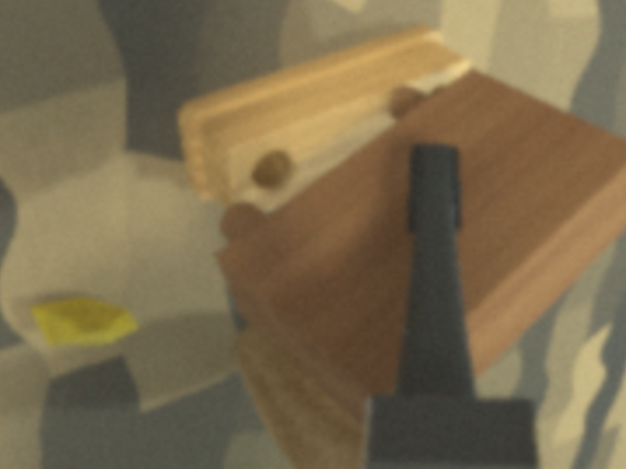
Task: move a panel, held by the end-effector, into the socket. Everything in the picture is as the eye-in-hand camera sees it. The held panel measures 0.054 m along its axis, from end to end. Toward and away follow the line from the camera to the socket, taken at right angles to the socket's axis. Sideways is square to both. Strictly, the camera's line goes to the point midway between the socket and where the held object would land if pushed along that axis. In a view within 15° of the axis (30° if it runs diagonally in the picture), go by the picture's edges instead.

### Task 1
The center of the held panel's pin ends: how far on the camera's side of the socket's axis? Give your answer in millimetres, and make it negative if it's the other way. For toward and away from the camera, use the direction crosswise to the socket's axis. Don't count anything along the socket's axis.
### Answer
9
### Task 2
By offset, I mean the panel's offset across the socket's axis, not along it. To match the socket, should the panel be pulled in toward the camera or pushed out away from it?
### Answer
Pushed out
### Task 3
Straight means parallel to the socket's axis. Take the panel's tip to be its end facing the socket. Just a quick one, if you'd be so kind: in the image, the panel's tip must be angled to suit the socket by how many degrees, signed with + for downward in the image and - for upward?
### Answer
-5°
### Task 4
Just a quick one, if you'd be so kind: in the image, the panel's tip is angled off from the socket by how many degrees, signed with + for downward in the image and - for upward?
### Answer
+5°
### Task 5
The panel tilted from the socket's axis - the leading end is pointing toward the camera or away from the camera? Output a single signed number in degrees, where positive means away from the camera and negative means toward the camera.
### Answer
-2
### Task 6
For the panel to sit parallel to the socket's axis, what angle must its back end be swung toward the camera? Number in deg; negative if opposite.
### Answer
2
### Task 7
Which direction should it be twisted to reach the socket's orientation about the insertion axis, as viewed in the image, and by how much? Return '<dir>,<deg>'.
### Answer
clockwise,11
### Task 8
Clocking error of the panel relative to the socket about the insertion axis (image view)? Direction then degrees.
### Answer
CCW 11 deg
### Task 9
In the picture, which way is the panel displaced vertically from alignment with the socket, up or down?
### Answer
Down
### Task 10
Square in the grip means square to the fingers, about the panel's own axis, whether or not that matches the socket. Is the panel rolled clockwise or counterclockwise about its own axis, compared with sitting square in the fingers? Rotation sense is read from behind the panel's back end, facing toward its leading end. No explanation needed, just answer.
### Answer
counterclockwise
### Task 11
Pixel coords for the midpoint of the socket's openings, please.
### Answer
(362, 136)
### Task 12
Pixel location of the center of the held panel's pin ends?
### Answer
(324, 156)
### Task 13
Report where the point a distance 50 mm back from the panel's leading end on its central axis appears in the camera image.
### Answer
(514, 280)
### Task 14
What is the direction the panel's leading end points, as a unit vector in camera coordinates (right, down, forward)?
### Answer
[-0.70, -0.39, 0.59]
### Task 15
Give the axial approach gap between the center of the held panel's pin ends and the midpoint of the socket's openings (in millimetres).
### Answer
4 mm
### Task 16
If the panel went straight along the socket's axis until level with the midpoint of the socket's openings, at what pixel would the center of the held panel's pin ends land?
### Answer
(313, 147)
